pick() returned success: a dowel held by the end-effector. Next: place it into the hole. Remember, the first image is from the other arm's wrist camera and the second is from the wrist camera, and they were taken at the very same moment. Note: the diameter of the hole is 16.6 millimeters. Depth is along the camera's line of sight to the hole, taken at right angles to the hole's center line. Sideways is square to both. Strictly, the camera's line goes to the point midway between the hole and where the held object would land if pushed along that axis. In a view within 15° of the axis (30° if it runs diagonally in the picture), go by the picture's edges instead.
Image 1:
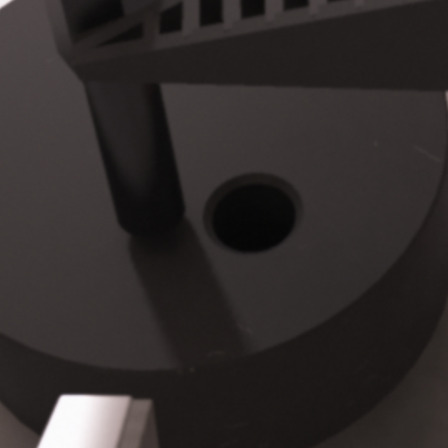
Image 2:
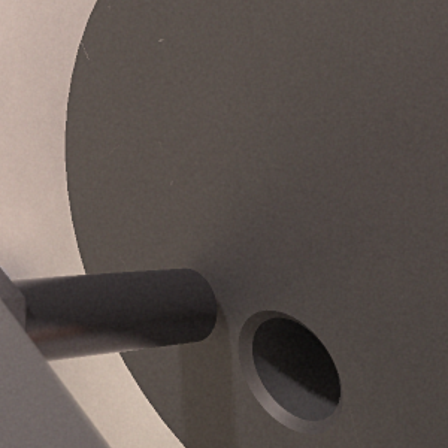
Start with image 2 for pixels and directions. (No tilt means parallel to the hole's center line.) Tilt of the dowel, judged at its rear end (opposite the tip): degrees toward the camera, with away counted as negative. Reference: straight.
8°

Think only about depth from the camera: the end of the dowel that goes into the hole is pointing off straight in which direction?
Away from the camera

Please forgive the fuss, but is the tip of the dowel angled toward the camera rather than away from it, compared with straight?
No

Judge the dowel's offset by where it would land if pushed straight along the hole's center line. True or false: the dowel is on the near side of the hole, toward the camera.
False

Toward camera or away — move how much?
12 mm toward the camera.

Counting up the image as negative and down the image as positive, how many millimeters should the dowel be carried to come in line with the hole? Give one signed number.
+15 mm

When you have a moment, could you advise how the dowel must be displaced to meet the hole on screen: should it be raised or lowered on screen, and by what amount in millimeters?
Lowered, 15 mm

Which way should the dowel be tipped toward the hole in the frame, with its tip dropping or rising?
rising

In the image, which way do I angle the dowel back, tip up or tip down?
Tip up
